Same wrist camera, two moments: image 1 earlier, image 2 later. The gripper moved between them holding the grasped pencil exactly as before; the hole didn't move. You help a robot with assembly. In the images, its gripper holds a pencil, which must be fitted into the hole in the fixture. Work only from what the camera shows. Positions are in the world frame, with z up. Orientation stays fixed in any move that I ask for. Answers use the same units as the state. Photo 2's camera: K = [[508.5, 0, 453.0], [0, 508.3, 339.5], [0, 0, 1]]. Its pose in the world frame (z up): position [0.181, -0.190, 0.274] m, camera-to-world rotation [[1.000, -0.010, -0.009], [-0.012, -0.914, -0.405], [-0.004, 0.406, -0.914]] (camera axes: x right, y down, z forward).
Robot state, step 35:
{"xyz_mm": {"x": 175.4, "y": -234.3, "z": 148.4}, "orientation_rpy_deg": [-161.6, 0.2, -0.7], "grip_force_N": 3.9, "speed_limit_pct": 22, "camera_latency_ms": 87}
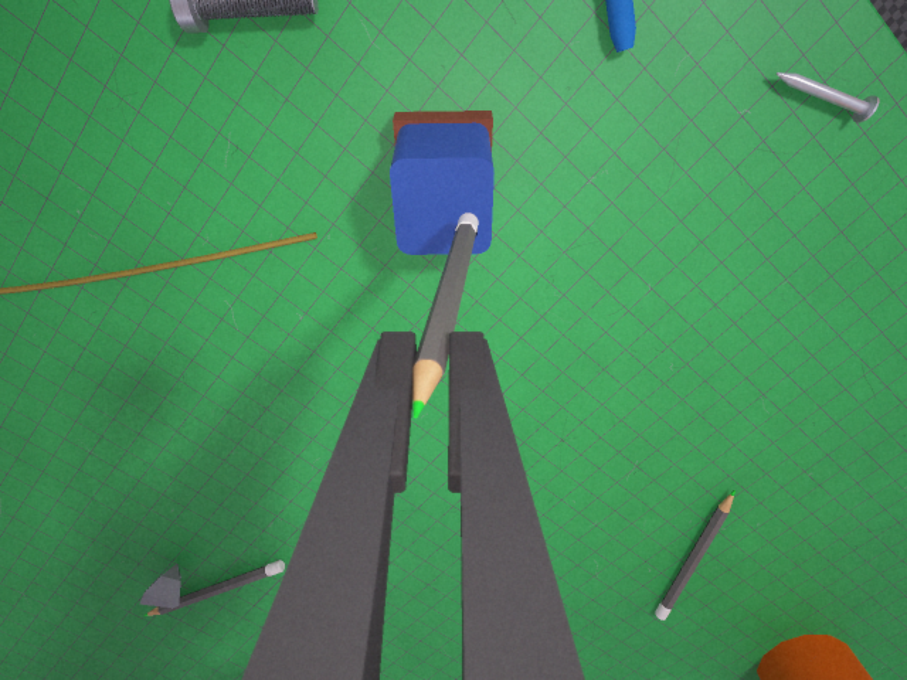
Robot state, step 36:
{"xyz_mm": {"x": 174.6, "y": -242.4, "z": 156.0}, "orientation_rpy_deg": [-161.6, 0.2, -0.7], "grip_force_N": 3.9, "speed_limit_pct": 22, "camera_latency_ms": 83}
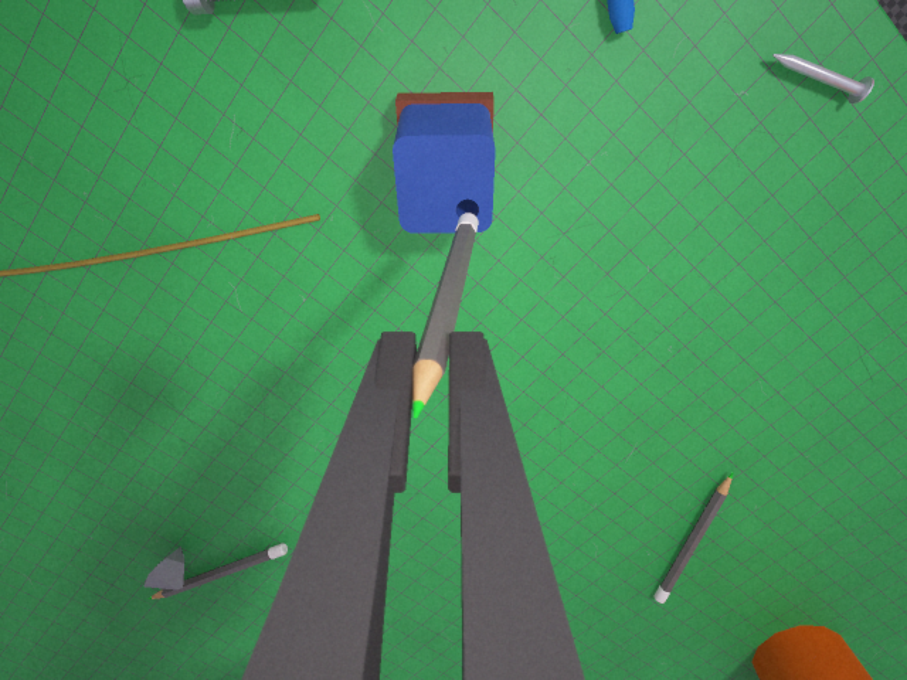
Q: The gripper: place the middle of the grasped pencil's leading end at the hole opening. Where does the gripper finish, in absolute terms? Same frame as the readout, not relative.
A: {"x": 174.6, "y": -241.1, "z": 135.4}
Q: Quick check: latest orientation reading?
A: [-161.6, 0.2, -0.7]
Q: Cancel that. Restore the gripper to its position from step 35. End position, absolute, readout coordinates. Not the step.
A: {"x": 175.4, "y": -234.3, "z": 148.4}
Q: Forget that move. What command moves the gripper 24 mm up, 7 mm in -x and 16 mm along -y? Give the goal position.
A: {"x": 167.6, "y": -258.4, "z": 180.0}
